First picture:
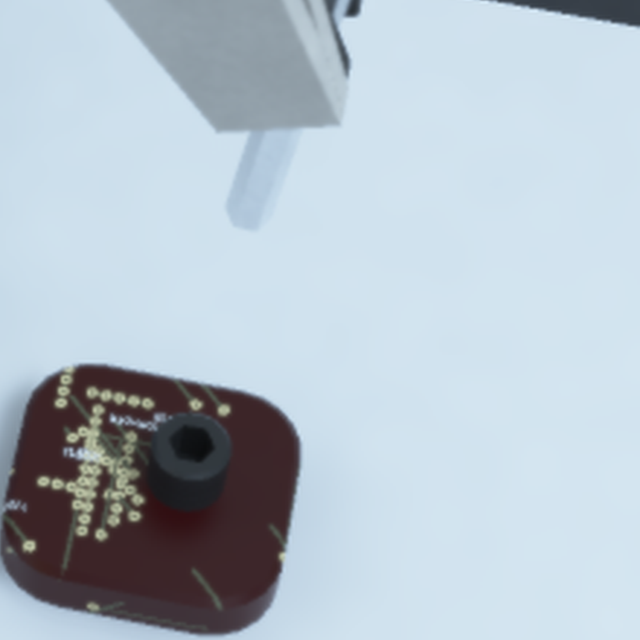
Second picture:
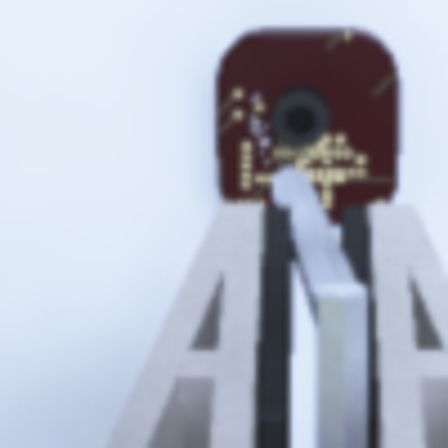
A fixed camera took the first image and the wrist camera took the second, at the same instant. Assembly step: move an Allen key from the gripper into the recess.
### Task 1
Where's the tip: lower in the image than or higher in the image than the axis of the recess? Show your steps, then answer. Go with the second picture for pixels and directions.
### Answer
Tip at (290, 183), recess at (299, 120)
Gap along the axis ≈ 34.6 mm
Pushed straight in, it lands at (298, 111)
Its miss has a component of 9.3 px up in the image
Scale that way ≈ 8.03 px/mm
Offset = 9.3 / 8.03 = 1.2 mm
=> higher

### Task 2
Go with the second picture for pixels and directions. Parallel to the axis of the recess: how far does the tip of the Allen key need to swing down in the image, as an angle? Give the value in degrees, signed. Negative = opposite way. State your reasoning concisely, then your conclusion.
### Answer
Tip at (290, 183)
50 mm back along its center line: (340, 316)
If it were straight, that would be at (268, 373)
The difference has a component of 54.5 px up in the image
At about 13.91 px/mm, that's 54.5 / 13.91 = 3.9 mm
Its back end leans asin(3.9 / 50) = 4° that way, so its tip points down in the image
=> -4
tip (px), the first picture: (247, 213)
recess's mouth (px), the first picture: (191, 443)
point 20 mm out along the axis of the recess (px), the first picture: (214, 315)
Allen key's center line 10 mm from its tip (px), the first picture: (269, 149)
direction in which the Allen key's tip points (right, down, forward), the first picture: [-0.07, 0.48, 0.87]
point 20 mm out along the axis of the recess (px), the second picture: (295, 160)
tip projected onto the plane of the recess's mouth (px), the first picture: (205, 444)
